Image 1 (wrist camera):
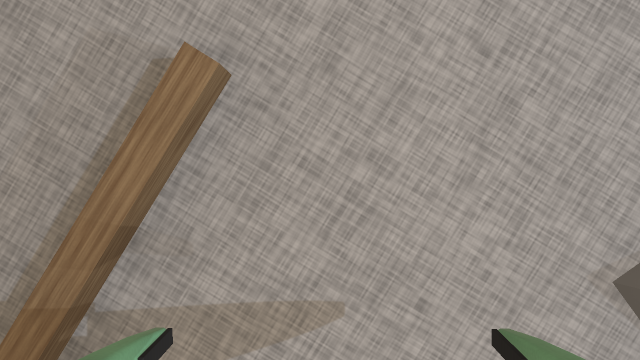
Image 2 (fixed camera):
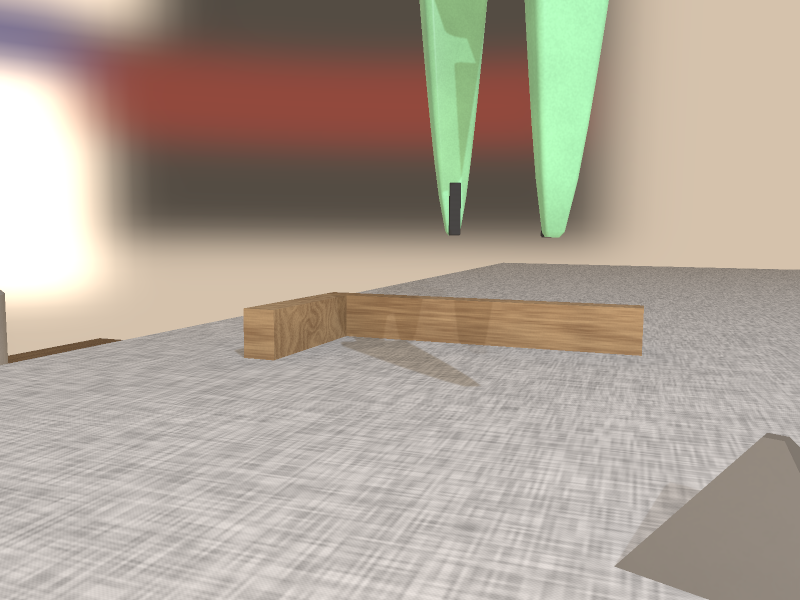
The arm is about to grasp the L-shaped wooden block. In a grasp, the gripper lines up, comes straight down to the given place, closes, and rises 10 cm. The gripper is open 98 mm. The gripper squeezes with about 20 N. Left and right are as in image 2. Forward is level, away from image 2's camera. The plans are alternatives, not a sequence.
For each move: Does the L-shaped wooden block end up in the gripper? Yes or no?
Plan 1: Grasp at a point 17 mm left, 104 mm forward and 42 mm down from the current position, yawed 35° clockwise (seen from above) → Yes
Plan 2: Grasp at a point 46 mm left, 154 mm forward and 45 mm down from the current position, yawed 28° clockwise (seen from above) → Yes
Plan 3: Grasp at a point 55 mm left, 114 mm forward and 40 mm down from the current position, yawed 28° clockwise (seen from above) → Yes
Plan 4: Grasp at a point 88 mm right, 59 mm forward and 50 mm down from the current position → No
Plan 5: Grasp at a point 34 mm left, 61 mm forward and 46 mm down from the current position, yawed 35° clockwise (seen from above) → No
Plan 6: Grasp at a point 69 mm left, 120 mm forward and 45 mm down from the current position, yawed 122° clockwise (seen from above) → No
